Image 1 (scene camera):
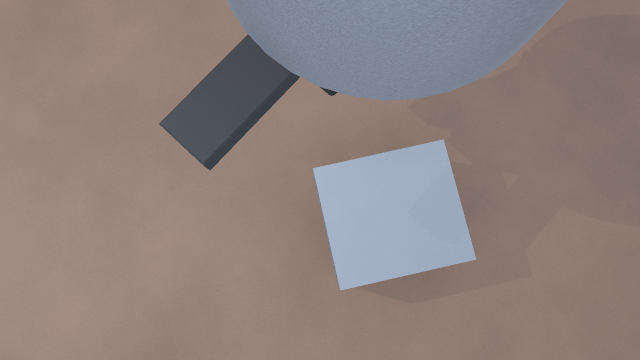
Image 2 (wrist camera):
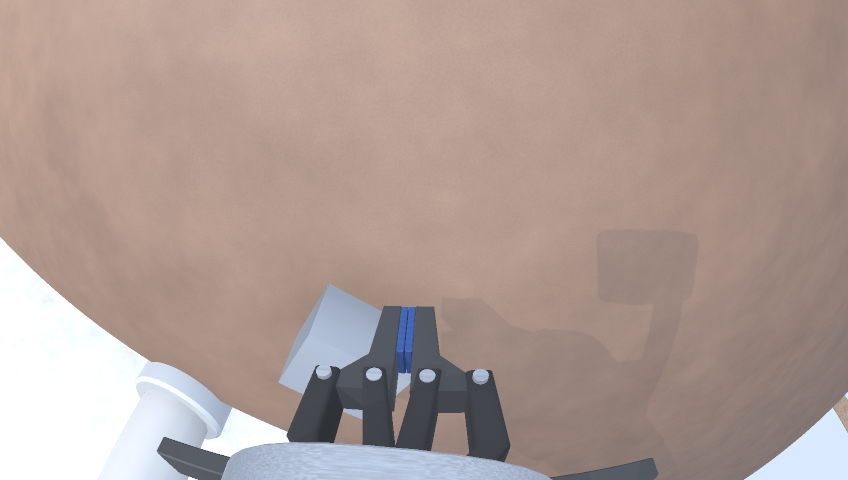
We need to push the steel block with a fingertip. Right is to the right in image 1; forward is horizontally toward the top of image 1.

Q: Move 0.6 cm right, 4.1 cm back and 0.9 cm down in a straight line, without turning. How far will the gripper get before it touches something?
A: About 2.8 cm
